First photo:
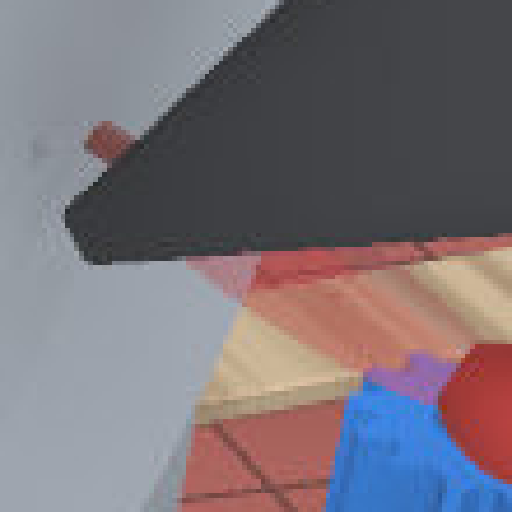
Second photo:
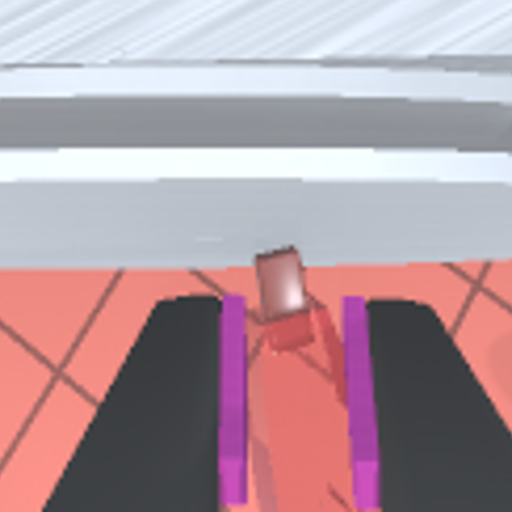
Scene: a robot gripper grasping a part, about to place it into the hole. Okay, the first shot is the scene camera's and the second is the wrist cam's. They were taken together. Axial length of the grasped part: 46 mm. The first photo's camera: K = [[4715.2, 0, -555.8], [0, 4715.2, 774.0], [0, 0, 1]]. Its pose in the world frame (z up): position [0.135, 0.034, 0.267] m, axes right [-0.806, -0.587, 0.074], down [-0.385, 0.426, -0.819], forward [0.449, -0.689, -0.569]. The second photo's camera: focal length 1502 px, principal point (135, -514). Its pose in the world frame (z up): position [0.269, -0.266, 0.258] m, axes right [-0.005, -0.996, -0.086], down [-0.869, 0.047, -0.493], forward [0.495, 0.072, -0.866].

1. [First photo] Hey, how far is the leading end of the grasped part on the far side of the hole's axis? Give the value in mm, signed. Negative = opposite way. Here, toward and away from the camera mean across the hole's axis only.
5

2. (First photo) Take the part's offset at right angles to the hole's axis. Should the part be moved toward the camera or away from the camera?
toward the camera

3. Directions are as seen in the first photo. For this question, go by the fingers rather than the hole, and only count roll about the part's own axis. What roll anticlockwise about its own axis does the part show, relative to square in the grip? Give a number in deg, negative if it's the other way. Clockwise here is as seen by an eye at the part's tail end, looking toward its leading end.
-18

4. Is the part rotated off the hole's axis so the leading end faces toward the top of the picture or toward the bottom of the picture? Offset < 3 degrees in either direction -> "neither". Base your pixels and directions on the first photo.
up

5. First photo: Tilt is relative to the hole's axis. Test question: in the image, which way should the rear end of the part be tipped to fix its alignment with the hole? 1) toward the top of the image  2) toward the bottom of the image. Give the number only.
1

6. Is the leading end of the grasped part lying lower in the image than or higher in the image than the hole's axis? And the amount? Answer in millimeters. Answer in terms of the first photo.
higher, 2 mm

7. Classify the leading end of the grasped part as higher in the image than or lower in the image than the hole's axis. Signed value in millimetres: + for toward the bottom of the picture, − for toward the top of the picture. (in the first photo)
-2

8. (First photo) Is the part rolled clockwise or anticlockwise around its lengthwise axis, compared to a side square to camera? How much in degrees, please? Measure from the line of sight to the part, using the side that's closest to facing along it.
Unclear from this view: probably between 8 degrees anticlockwise and 49 degrees anticlockwise. A closer look or another angle would help.

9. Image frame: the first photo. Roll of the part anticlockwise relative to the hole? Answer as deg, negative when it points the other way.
-17

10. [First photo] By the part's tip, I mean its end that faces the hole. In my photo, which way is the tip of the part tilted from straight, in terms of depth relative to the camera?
Toward the camera

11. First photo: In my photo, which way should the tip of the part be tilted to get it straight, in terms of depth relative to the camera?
Away from the camera

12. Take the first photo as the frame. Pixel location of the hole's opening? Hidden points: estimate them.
(45, 145)

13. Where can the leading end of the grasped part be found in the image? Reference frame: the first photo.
(94, 133)

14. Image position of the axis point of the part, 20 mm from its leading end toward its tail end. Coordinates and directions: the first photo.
(312, 277)

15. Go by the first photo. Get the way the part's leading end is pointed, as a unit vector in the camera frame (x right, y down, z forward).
[-0.81, -0.57, 0.15]

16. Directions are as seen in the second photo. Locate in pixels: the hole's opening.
(216, 237)

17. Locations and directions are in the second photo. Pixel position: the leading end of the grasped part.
(276, 253)

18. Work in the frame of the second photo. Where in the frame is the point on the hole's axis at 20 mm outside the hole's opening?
(224, 504)

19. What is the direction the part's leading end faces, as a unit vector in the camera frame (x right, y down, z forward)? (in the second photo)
[-0.16, -0.97, 0.19]

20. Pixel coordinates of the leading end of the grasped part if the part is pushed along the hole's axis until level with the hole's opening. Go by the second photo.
(275, 236)

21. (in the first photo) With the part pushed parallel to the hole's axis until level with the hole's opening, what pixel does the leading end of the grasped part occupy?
(79, 127)

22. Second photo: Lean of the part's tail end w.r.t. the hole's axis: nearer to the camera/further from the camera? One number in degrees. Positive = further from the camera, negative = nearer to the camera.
19
